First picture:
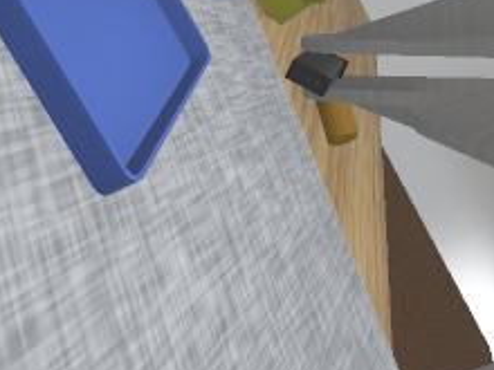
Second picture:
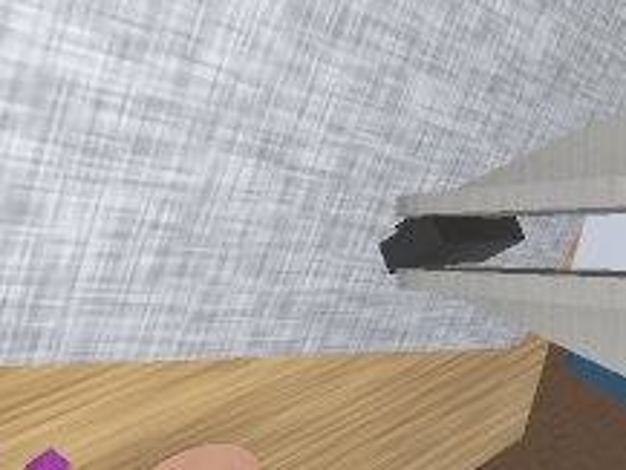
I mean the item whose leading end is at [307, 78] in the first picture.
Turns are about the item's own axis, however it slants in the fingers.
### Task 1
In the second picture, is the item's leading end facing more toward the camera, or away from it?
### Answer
Away
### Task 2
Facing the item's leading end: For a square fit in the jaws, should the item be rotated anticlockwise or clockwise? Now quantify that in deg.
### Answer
25.6° anticlockwise
